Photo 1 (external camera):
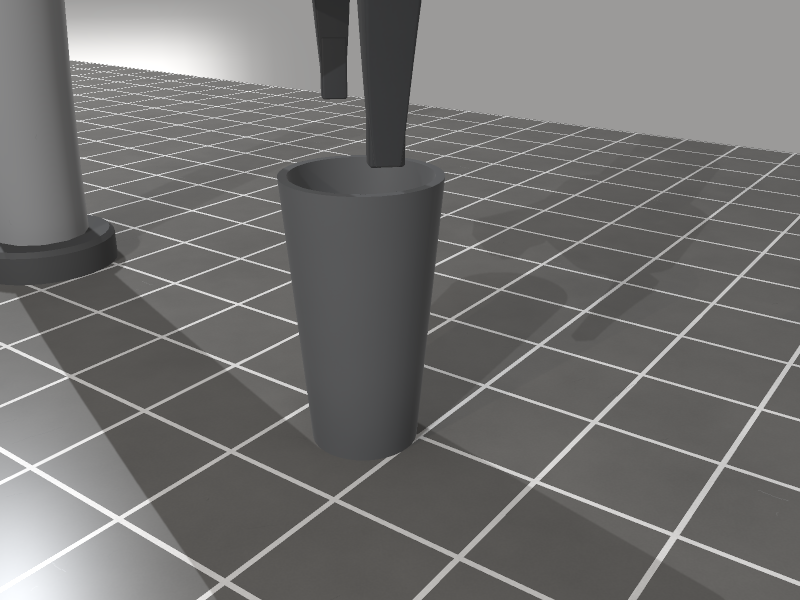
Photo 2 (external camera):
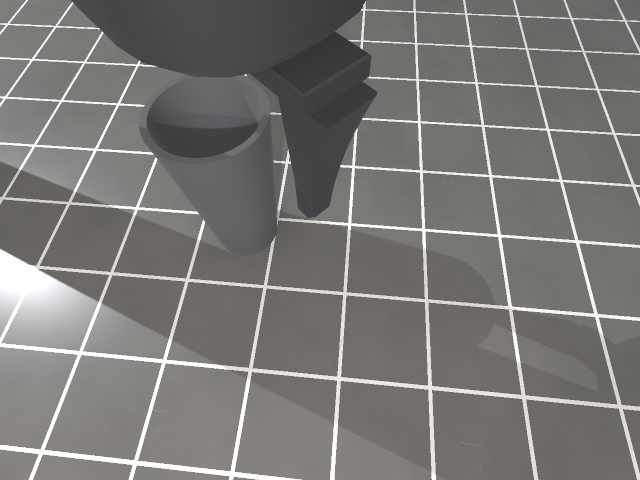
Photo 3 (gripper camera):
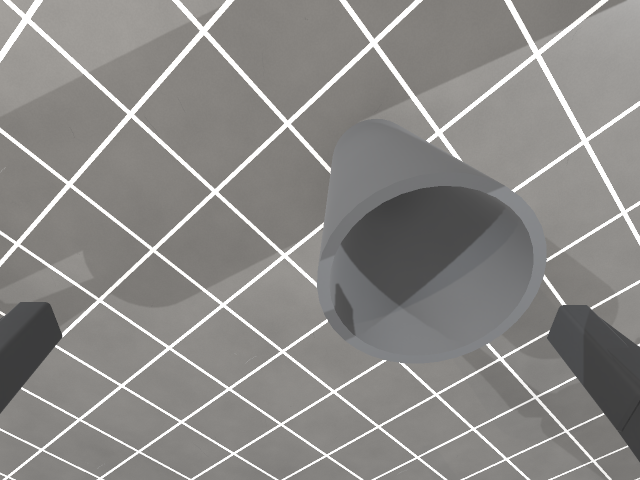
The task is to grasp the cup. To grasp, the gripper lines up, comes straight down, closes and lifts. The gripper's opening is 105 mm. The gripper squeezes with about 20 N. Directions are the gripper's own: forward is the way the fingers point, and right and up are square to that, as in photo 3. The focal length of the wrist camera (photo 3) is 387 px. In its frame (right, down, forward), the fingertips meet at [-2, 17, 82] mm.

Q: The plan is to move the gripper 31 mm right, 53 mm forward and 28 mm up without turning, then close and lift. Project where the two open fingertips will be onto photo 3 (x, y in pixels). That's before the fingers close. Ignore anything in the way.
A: [240, 128] and [586, 134]

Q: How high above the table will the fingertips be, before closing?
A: 86 mm

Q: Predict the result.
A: A finger catches its edge, and pushes it aside.

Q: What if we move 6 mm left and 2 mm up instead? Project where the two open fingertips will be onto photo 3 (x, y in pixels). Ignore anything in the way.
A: [25, 311] and [527, 313]

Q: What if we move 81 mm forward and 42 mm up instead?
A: [157, 67] and [462, 74]

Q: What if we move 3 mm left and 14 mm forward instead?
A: [76, 282] and [508, 285]

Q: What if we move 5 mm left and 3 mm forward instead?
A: [40, 310] and [521, 313]

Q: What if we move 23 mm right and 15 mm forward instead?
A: [187, 280] and [608, 283]
